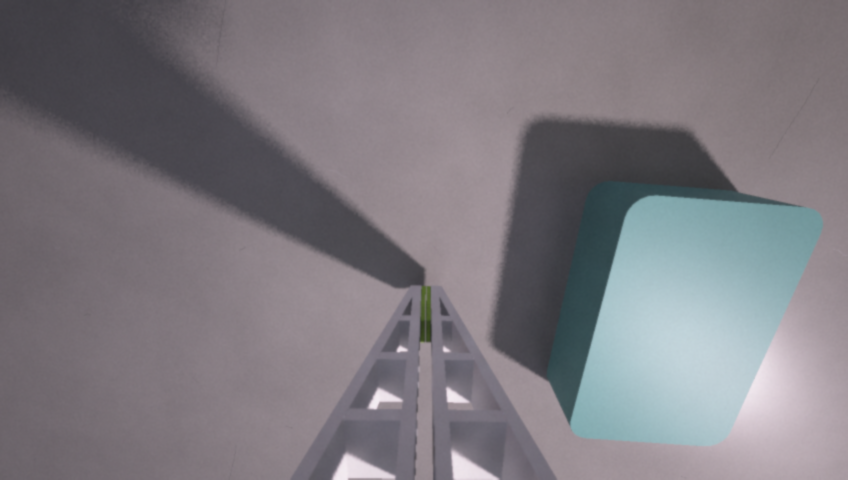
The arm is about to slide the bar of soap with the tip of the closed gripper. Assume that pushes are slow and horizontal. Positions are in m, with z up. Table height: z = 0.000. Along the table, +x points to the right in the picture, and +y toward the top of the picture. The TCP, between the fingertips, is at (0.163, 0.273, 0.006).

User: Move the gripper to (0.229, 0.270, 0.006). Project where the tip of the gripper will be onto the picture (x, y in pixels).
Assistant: (607, 303)

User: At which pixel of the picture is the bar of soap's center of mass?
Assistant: (657, 315)

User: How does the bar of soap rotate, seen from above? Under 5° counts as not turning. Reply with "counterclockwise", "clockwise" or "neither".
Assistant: neither

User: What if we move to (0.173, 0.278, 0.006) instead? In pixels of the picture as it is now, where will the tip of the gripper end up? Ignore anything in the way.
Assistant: (452, 283)

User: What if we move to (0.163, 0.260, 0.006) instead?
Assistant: (425, 326)

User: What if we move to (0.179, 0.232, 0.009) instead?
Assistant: (466, 394)
